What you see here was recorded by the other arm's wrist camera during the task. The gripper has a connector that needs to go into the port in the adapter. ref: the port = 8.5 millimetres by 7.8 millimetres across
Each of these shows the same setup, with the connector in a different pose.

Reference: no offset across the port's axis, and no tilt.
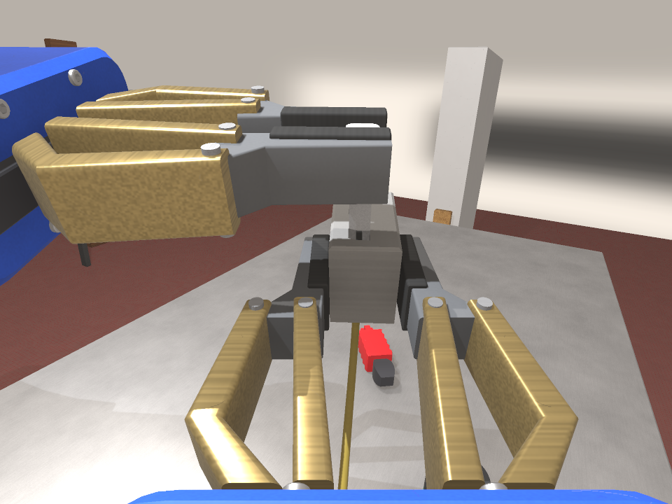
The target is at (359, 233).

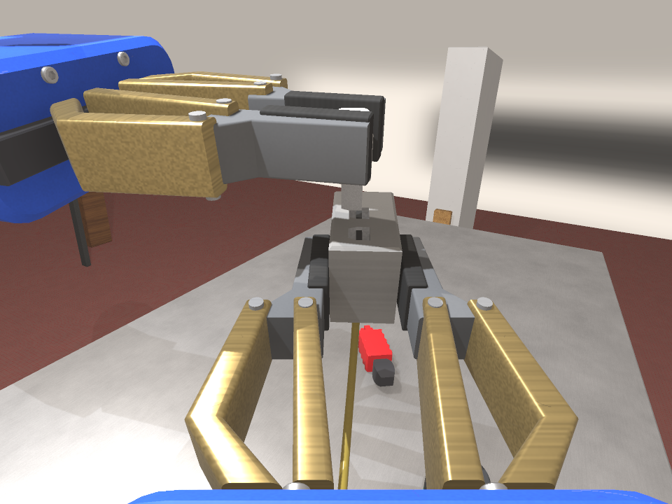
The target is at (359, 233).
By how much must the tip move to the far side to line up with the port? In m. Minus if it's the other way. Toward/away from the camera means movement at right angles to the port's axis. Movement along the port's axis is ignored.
-0.010
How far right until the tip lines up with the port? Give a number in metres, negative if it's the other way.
0.003
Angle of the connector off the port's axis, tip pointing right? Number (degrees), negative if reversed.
-0.1
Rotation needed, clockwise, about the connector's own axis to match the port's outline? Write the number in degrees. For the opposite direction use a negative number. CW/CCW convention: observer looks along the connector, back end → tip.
1.5
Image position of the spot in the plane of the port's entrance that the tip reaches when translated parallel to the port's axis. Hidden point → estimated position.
(351, 218)
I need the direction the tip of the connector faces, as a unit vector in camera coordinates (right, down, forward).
[0.01, 0.75, 0.66]

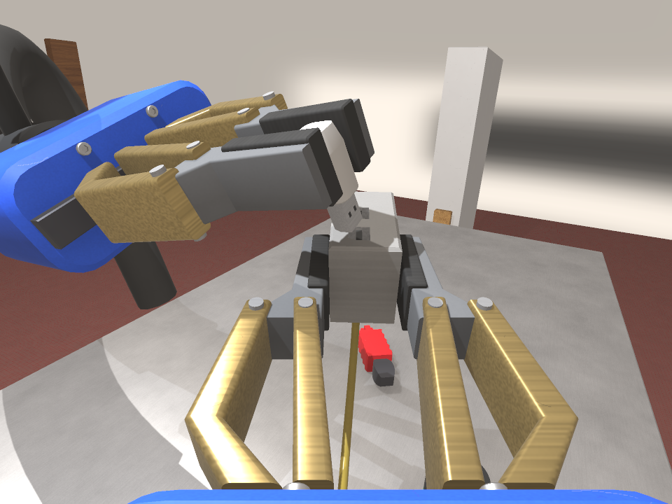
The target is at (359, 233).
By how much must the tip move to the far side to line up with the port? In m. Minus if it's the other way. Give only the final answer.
0.006
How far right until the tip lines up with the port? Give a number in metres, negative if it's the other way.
0.004
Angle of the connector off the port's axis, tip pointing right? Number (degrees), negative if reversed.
18.0
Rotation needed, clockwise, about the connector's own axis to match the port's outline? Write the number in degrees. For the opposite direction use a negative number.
-27.5
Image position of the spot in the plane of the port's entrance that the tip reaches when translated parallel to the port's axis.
(347, 243)
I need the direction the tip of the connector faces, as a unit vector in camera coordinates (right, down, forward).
[0.31, 0.77, 0.55]

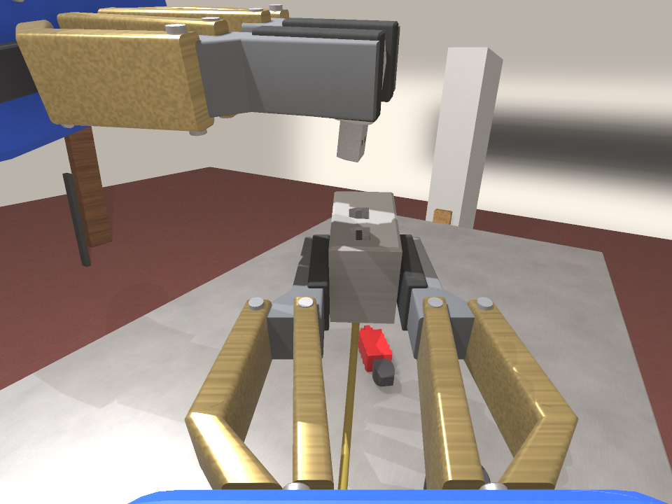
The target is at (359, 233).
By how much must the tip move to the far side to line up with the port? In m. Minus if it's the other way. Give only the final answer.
-0.001
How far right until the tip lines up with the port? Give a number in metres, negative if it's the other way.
0.004
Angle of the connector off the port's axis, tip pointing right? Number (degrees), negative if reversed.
-5.8
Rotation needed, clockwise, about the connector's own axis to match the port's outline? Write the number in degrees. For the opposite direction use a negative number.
-14.4
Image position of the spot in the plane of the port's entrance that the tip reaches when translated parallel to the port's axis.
(348, 231)
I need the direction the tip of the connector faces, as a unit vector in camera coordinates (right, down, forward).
[-0.10, 0.83, 0.55]

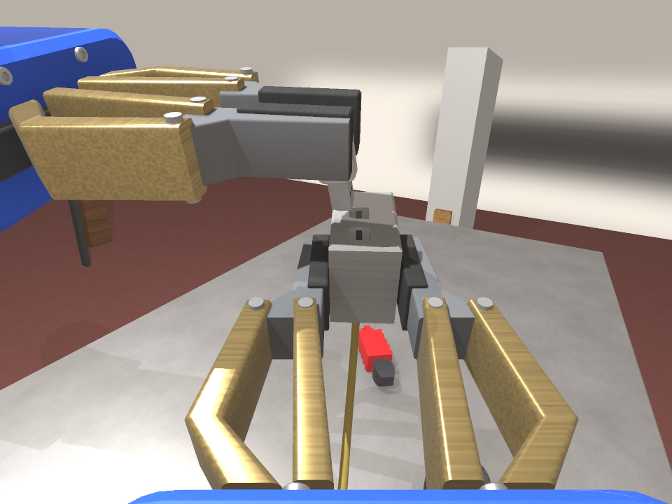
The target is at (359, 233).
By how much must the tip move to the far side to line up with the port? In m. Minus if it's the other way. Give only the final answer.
-0.008
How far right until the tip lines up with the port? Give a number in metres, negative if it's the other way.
0.006
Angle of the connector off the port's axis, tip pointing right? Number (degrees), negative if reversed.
8.3
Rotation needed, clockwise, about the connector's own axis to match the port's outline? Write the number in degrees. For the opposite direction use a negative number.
-7.6
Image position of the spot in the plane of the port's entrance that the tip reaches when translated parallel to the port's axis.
(343, 220)
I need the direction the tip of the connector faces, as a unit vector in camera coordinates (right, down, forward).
[0.15, 0.78, 0.61]
